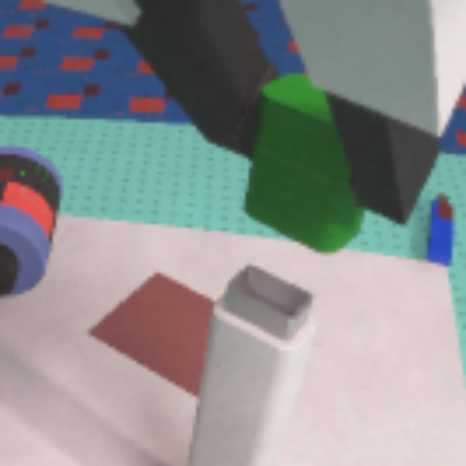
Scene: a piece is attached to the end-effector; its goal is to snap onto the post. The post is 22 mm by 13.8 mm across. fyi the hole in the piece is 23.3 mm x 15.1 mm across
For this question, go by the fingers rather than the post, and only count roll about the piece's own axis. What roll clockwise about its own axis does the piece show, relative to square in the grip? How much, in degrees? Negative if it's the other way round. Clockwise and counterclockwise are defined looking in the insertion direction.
4
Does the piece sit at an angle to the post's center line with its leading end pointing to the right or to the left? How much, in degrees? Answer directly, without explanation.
0°
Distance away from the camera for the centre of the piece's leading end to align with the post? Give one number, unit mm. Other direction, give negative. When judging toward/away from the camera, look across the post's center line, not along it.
1.9
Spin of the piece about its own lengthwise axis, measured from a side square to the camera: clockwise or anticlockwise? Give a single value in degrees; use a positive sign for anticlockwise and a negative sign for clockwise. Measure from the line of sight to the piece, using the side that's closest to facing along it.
-24
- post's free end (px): (270, 291)
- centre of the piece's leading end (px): (301, 219)
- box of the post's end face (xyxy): [224, 263, 316, 321]
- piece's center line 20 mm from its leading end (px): (316, 151)
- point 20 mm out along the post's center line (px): (283, 232)
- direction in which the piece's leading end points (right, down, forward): [-0.04, 0.67, 0.74]
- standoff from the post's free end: 26.4 mm
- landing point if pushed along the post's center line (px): (283, 298)
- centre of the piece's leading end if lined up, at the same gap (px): (287, 212)
